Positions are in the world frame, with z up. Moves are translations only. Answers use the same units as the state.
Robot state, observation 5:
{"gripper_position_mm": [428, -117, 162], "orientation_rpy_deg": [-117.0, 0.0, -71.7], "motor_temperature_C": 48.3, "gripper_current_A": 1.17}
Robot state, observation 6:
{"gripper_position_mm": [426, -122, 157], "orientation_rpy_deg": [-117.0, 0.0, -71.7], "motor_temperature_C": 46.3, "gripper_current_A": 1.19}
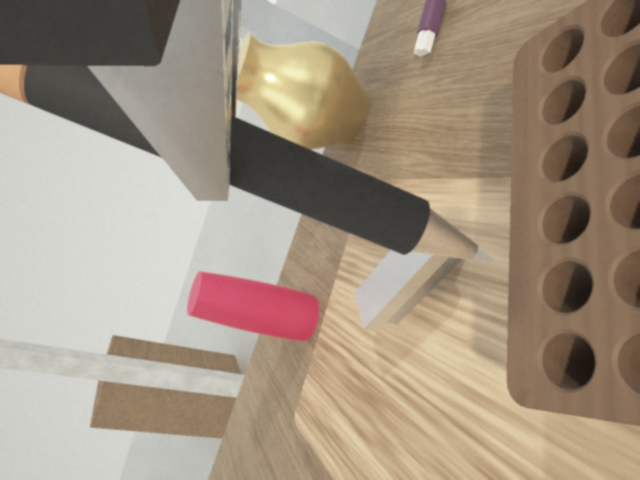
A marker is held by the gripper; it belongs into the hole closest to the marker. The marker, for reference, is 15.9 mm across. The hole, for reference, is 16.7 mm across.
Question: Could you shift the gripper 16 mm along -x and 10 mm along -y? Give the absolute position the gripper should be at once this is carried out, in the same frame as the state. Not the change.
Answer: [410, -132, 157]
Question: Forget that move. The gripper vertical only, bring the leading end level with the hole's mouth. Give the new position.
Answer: [426, -122, 123]
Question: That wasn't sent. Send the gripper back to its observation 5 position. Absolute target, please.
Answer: [428, -117, 162]
